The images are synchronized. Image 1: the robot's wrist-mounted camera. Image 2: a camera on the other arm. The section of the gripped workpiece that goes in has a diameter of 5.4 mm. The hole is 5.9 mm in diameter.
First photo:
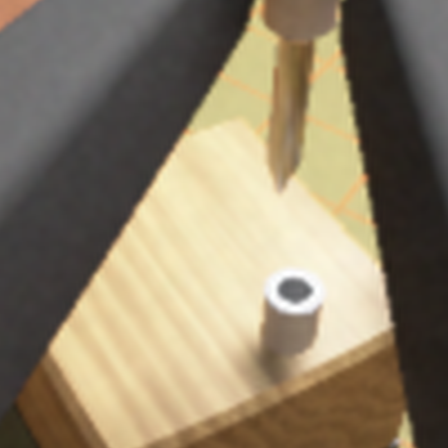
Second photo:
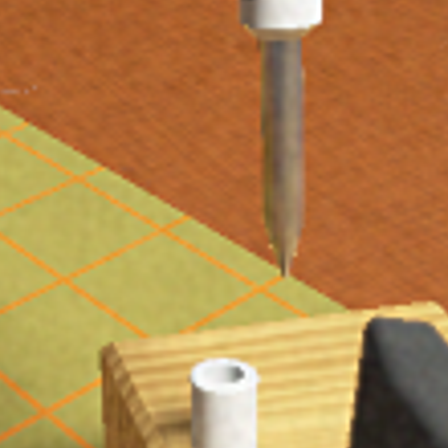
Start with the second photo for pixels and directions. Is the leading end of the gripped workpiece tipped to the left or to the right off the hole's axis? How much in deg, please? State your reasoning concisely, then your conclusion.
Leading end at (284, 277)
30 mm back along its center line: (281, 65)
If it were straight, that would be at (289, 65)
The difference has a component of 8.3 px to the left
At about 7.85 px/mm, that's 8.3 / 7.85 = 1.1 mm
Its tail end leans asin(1.1 / 30) = 2° that way, so its leading end points to the right
Answer: 2° right
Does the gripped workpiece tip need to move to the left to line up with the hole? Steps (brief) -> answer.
Leading end at (284, 277), hole at (223, 373)
Gap along the axis ≈ 14.6 mm
Pushed straight in, it lands at (282, 370)
Its miss has a component of 58.9 px to the right
Scale that way ≈ 7.11 px/mm
Offset = 58.9 / 7.11 = 8.3 mm
Answer: yes
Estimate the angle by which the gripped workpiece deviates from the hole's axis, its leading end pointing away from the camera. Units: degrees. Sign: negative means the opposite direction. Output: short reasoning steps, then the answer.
If it were straight, the gripped workpiece would be seen about 66° from end-on
It's seen about 66° from end-on
Its tail end leans 66 - 66 = 0°
Answer: 0
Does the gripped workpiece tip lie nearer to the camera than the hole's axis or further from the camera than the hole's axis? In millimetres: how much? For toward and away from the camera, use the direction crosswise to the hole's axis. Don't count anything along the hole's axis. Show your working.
The second photo: leading end at (284, 277), hole at (223, 373)
The first photo: leading end at (279, 194), hole at (294, 290)
Let g be the gap along the axis, d the offset away from the second photo's camera, and s the offset to the right in the second photo
s ≈ 8.3 mm
In the second photo it looks 13.5 mm out along the axis: 0.88 g + 0.48 d - 0.01 s = 13.5
In the first photo it looks -4.3 mm across the axis (right is positive): -0.94 d - 0.35 s = -4.3
Solving: g = 14.6 mm, d = 1.5 mm
Answer: 1.5 mm further
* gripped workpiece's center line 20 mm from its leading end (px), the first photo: (289, 102)
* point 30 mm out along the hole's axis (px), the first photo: (312, 158)
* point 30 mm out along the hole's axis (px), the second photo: (224, 175)
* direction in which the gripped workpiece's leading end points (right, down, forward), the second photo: [0.08, 0.94, 0.34]
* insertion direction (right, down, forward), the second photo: [0.05, 0.94, 0.35]
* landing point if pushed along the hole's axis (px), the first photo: (272, 253)
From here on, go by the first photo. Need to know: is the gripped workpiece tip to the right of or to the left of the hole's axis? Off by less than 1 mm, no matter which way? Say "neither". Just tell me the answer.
left
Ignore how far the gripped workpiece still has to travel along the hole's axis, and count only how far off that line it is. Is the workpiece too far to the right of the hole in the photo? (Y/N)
N
